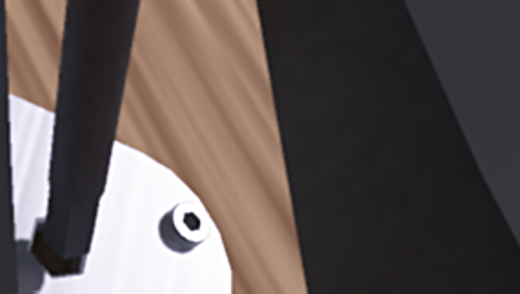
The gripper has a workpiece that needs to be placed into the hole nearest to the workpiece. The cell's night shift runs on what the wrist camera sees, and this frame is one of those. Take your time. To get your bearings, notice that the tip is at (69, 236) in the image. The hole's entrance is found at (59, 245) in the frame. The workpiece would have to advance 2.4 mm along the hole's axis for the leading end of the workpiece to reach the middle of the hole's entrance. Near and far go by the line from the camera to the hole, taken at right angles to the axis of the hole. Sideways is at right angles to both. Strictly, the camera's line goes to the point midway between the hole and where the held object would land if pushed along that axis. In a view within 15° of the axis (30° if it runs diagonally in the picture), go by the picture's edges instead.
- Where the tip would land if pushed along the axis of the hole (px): (59, 245)
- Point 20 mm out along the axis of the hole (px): (154, 151)
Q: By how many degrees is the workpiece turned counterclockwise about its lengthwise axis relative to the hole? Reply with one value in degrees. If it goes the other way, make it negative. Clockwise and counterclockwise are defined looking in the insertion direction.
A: 0
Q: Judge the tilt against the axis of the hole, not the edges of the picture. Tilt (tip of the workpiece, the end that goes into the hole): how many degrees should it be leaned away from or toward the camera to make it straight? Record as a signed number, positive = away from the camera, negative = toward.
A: -10°
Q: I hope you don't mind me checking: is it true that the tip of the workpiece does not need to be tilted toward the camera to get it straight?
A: No
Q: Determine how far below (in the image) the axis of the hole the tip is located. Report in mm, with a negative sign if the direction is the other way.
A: 0.0
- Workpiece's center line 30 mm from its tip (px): (97, 40)
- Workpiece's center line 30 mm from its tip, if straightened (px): (230, 75)
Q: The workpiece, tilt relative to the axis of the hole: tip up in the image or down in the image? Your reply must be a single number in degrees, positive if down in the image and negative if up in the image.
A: 15
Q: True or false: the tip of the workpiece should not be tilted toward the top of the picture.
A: False
